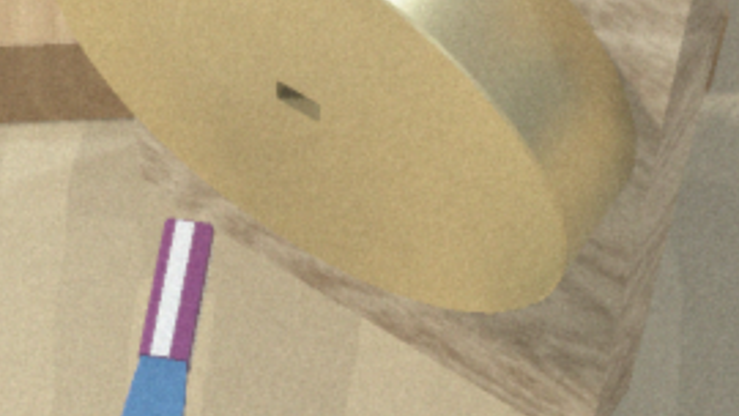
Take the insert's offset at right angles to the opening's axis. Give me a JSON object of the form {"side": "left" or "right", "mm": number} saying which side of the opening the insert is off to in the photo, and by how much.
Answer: {"side": "left", "mm": 1.1}
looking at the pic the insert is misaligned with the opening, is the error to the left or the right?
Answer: to the left
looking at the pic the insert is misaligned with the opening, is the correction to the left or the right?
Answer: to the right
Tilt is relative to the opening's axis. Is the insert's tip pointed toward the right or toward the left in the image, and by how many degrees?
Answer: Toward the left, 24°
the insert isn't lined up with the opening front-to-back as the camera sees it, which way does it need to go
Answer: back, away from the camera
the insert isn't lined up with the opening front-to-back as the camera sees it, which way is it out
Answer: forward, toward the camera
